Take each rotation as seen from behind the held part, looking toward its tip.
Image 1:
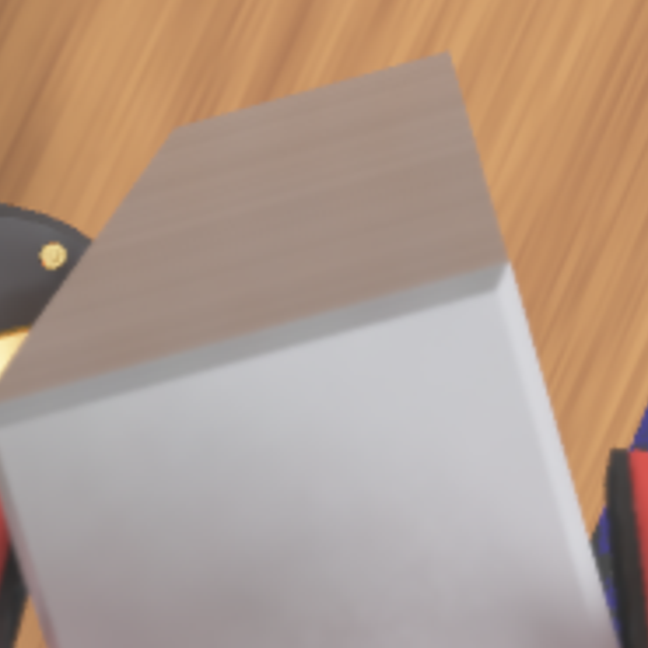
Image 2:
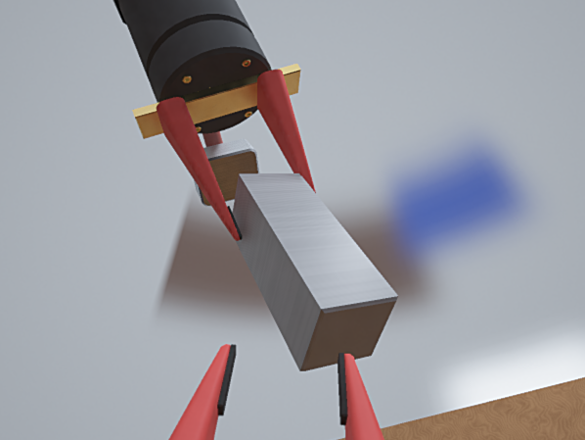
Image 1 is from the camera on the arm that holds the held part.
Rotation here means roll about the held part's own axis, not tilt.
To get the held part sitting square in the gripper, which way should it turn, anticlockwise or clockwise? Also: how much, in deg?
20° clockwise
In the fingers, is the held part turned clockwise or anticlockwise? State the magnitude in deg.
20° anticlockwise
